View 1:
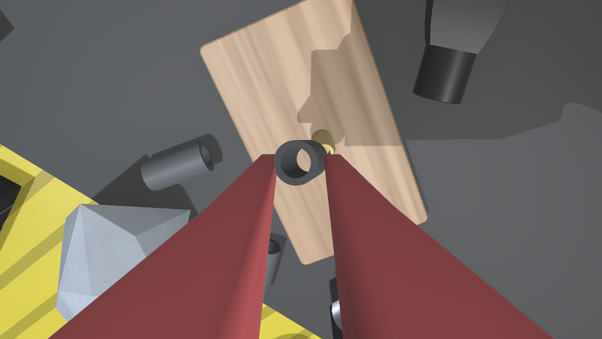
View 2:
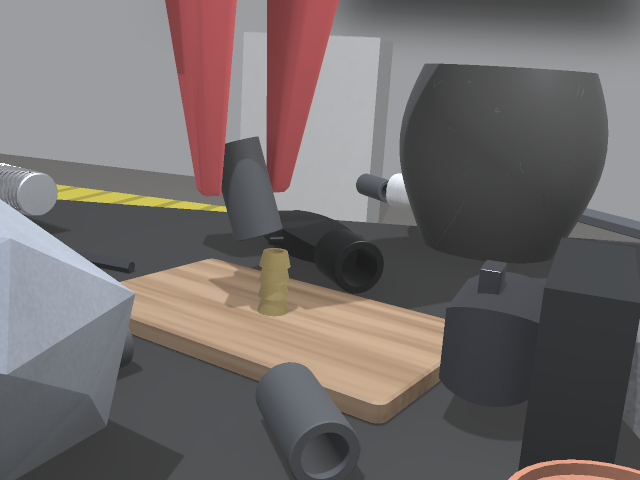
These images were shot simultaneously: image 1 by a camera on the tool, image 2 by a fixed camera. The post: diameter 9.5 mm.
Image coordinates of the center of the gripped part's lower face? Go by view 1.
[309, 158]
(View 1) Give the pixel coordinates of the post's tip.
[324, 153]
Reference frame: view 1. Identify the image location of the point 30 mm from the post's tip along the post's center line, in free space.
[330, 181]
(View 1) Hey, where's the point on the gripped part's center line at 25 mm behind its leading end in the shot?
[297, 162]
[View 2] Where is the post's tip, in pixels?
[275, 251]
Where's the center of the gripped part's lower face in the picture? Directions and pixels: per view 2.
[259, 235]
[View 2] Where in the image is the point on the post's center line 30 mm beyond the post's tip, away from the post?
[280, 151]
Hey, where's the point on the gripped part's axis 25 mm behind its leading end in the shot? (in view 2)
[237, 152]
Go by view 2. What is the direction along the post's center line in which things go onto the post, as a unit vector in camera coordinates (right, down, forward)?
[-0.06, 0.97, 0.23]
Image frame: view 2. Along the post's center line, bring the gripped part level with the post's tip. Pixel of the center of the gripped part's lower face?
[258, 253]
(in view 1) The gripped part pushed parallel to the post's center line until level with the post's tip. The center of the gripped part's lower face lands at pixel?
[308, 154]
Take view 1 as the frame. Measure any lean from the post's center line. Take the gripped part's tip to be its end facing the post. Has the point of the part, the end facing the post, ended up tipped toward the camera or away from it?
Away from it
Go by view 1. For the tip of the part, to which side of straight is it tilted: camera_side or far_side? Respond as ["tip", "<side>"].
["tip", "far_side"]
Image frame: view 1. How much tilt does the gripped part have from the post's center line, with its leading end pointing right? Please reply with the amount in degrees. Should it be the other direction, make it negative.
+8.2
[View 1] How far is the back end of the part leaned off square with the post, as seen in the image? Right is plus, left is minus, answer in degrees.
-8.2°
